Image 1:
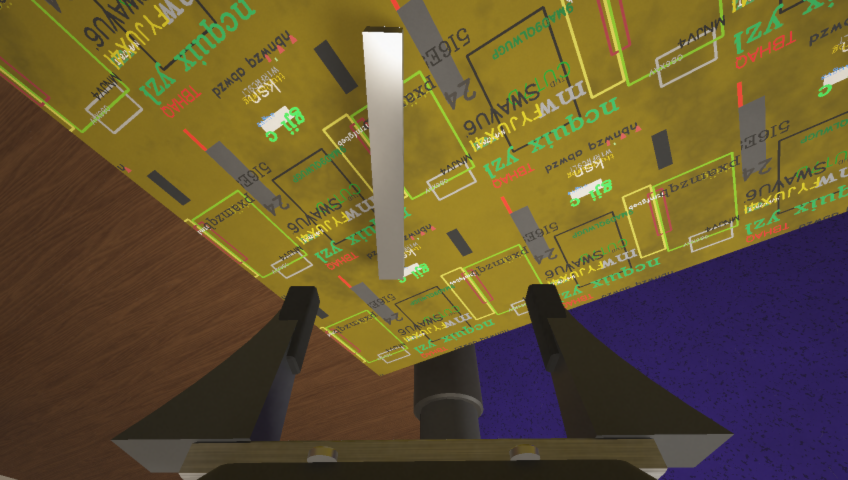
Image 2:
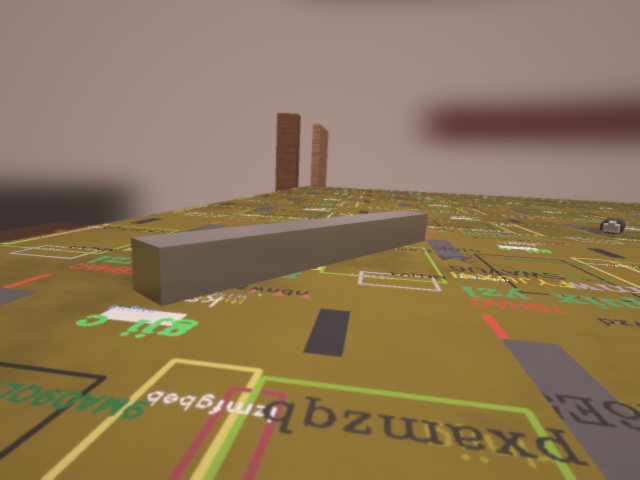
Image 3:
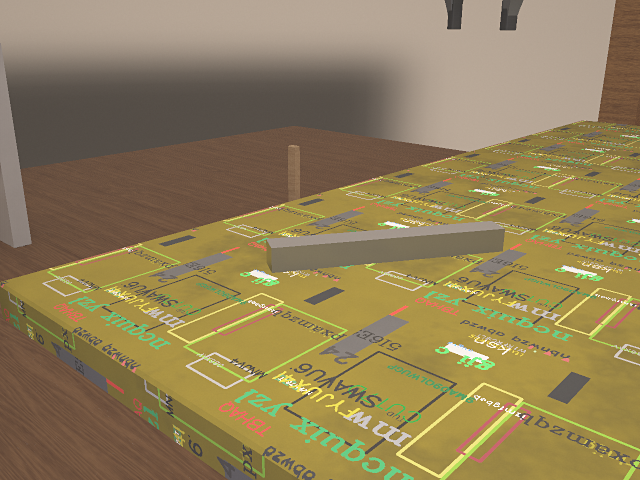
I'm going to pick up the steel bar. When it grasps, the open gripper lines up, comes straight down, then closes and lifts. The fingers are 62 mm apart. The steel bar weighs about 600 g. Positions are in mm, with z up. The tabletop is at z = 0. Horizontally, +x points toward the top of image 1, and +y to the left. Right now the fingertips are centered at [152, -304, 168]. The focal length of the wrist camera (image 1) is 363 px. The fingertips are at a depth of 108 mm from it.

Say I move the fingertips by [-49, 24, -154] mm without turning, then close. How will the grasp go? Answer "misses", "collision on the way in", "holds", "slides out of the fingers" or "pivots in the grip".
holds

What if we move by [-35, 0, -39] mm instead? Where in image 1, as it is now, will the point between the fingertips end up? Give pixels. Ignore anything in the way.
[422, 282]

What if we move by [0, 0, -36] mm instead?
[422, 222]
